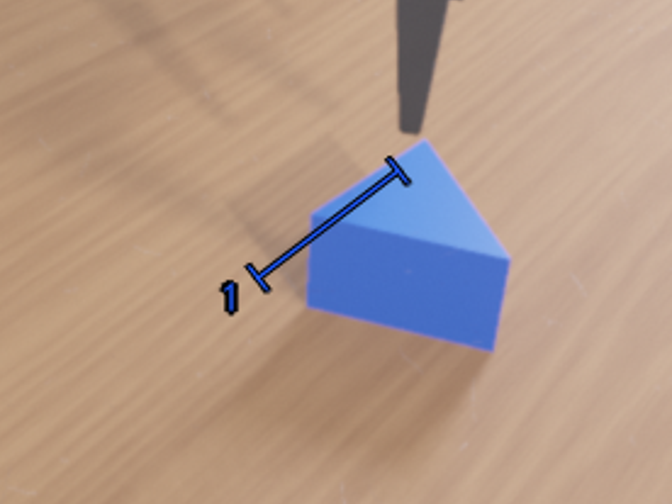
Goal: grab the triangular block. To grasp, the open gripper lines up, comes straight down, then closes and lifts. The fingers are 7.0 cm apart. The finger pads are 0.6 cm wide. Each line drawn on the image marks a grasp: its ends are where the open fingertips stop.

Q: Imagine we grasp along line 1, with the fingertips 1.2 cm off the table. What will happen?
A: The fingers miss it, and close on air.
